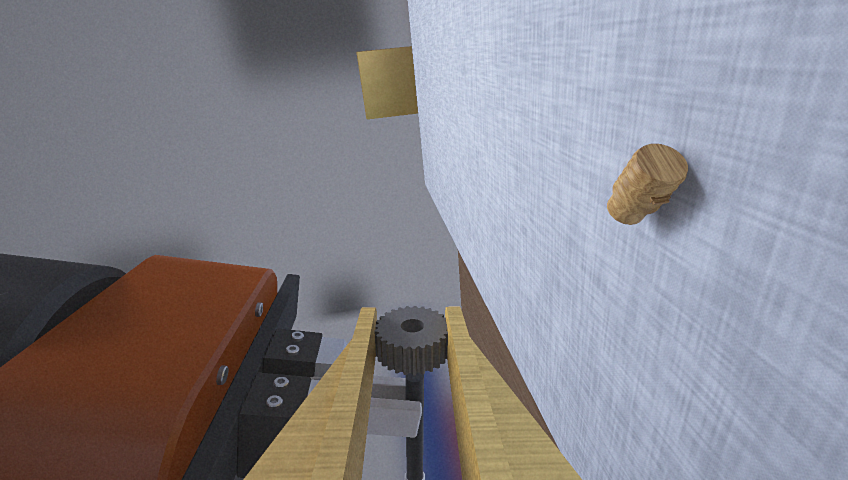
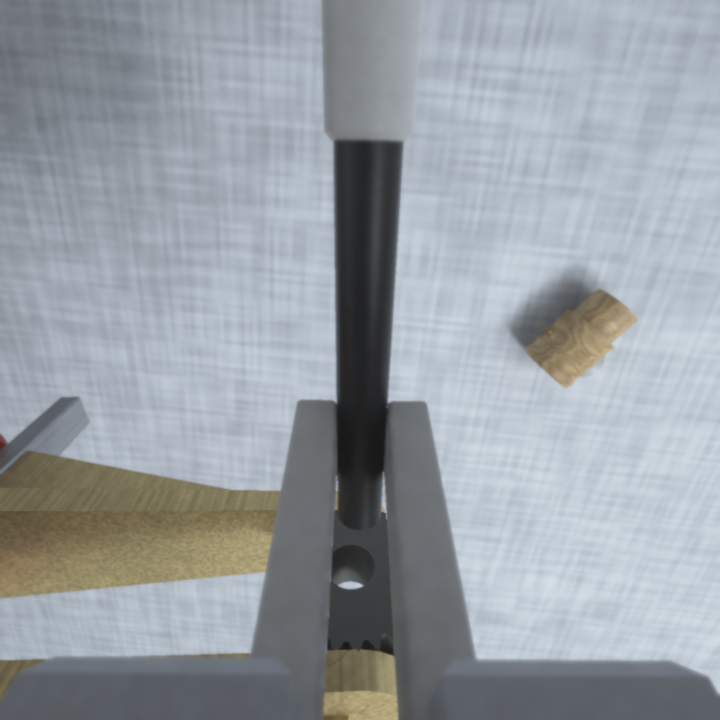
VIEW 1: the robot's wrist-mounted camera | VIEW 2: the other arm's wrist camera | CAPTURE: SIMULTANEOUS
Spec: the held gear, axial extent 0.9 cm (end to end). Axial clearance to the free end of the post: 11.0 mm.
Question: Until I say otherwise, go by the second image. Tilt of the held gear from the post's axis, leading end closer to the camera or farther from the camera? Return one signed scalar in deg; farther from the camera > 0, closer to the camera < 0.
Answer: 1
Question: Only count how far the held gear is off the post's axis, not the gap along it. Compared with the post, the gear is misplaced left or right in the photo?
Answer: Left
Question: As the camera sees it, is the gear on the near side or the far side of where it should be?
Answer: the near side
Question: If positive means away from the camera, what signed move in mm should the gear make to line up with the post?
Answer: +1 mm
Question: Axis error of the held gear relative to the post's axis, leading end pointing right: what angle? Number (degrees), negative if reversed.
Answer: 0
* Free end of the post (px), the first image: [414, 375]
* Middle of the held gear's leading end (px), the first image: [412, 350]
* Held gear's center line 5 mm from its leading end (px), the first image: [412, 337]
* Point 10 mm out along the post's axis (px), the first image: [414, 350]
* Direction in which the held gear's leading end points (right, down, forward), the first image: [0.00, 0.93, 0.37]
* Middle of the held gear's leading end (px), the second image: [350, 565]
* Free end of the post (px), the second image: [359, 511]
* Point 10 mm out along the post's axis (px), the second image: [358, 557]
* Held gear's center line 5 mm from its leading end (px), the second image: [350, 586]
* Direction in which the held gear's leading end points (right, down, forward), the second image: [0.02, -0.89, -0.45]
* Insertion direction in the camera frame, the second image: [0.02, -0.89, -0.46]
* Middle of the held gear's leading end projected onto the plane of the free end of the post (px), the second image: [351, 515]
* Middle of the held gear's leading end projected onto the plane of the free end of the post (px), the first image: [412, 378]
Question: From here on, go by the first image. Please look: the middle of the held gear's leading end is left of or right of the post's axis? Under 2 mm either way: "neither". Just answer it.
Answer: neither
